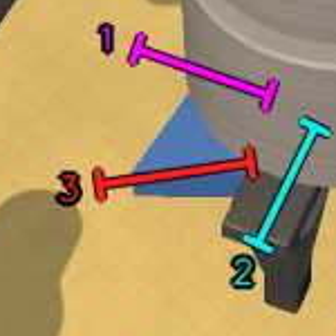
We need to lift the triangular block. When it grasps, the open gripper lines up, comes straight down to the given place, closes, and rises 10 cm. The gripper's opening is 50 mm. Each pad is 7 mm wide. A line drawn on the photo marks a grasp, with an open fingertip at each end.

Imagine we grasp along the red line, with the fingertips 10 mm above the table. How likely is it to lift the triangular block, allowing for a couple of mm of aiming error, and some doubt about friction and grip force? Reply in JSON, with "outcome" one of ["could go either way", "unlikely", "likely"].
{"outcome": "likely"}
